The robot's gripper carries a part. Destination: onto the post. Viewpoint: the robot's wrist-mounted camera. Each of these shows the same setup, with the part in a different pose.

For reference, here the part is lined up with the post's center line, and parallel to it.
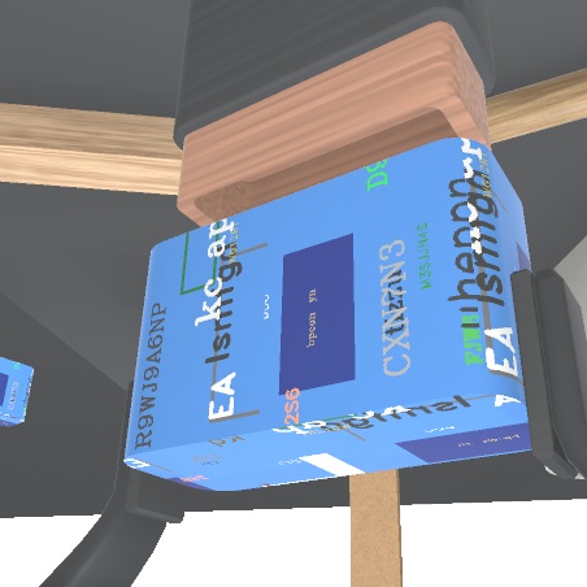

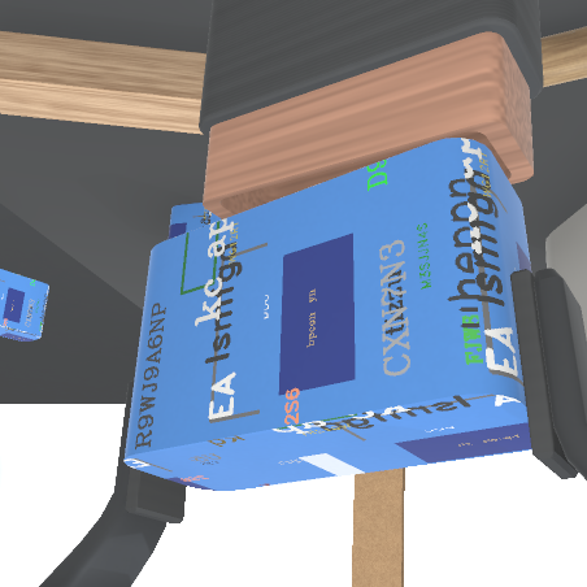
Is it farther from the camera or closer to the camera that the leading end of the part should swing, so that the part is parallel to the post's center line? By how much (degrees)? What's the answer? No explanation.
closer, 8.2°
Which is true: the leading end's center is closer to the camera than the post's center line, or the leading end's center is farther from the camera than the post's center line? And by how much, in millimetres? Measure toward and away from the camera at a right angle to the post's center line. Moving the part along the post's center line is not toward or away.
farther, 1.7 mm
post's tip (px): (357, 190)
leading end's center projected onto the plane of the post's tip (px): (326, 195)
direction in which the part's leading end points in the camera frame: [0.02, -0.90, 0.44]

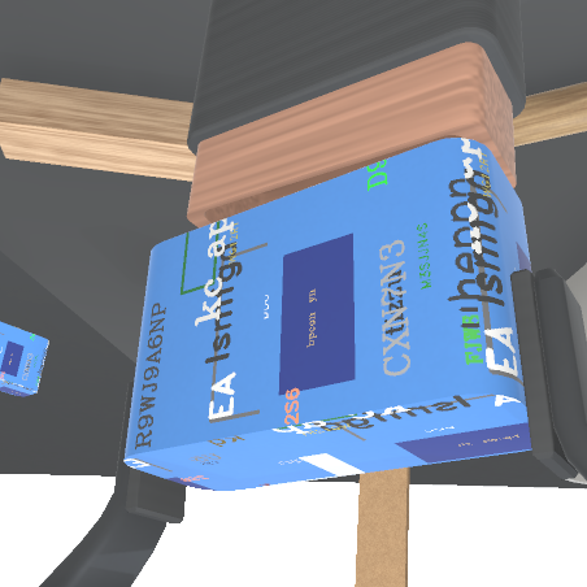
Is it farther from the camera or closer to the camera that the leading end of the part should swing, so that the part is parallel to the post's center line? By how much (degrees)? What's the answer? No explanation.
closer, 2.1°
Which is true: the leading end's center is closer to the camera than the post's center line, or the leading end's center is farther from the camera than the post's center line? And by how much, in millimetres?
farther, 2.0 mm
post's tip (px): (340, 202)
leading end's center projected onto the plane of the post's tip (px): (326, 209)
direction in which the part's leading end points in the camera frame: [0.02, -0.90, 0.44]

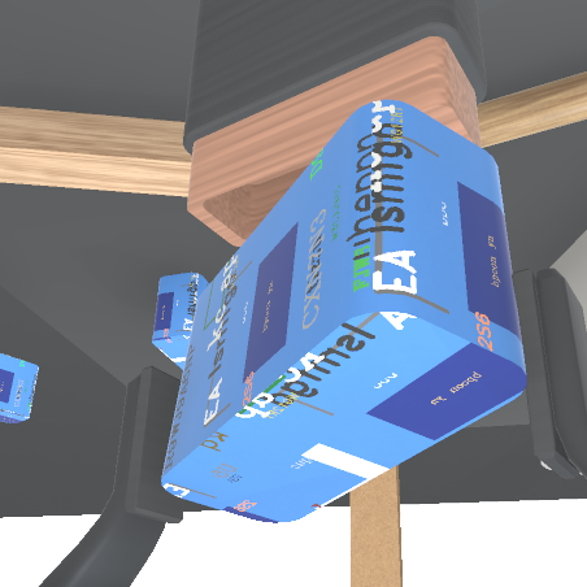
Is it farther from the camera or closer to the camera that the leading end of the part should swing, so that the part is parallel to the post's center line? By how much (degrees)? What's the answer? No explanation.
closer, 11.0°
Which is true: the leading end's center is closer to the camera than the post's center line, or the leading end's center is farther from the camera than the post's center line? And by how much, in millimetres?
closer, 2.7 mm
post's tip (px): (326, 186)
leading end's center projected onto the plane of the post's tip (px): (329, 175)
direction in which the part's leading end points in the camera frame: [0.07, -0.80, 0.60]

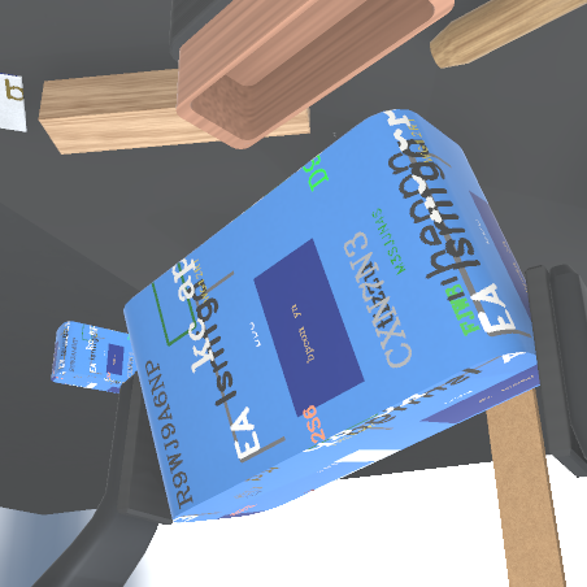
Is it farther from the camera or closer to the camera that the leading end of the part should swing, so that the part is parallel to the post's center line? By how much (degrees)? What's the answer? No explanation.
farther, 0.4°
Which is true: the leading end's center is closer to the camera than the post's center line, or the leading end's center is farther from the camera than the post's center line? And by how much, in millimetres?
farther, 3.2 mm
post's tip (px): (303, 62)
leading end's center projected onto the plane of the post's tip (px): (281, 77)
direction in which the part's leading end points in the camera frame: [-0.30, -0.88, 0.38]

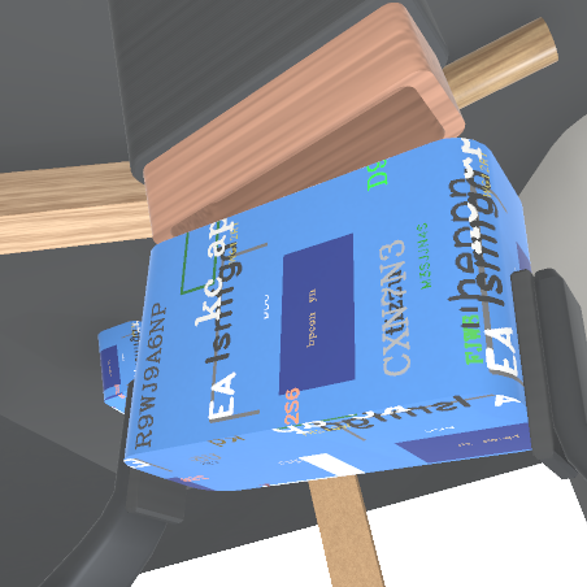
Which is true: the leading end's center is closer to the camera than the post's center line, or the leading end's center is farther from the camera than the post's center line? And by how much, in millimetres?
farther, 2.5 mm
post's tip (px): (303, 185)
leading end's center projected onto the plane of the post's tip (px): (313, 193)
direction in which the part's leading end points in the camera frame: [0.02, -0.90, 0.44]
